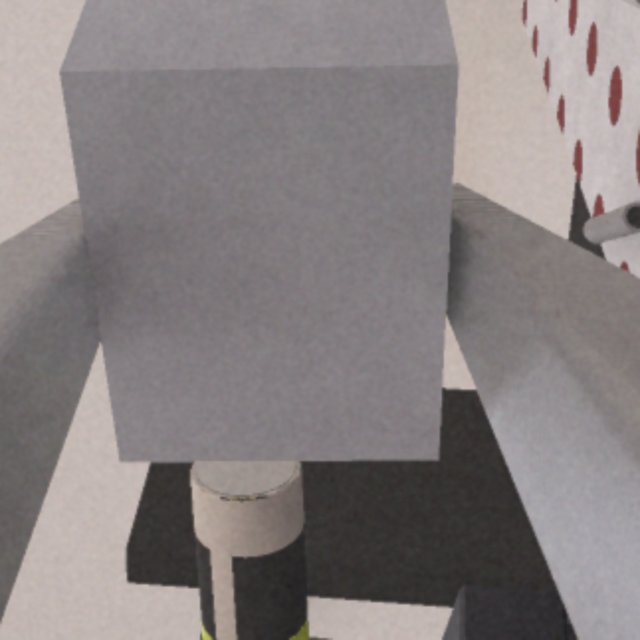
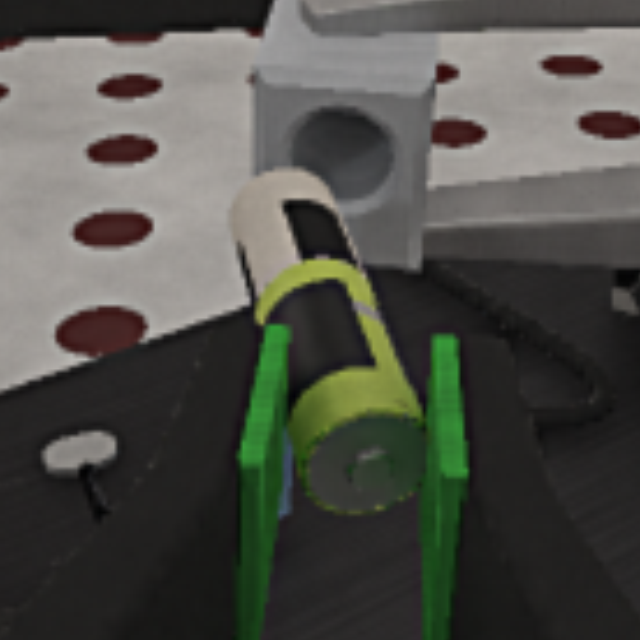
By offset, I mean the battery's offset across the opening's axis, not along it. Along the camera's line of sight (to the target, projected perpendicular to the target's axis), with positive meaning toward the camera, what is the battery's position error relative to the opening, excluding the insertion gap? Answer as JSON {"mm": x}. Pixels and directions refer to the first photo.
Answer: {"mm": -6.6}

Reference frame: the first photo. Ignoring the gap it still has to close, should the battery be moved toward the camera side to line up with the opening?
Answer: Yes

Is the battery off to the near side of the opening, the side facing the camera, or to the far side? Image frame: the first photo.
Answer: far

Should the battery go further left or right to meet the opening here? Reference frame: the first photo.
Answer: right

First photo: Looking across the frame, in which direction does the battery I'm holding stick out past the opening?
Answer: To the left.

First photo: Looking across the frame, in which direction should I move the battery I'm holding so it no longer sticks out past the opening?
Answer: To the right.

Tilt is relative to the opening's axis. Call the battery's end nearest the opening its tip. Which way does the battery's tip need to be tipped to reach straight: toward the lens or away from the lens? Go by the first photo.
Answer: Toward the lens, by 17°.

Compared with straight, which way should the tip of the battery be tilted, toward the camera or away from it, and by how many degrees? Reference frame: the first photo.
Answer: Toward the camera, 17°
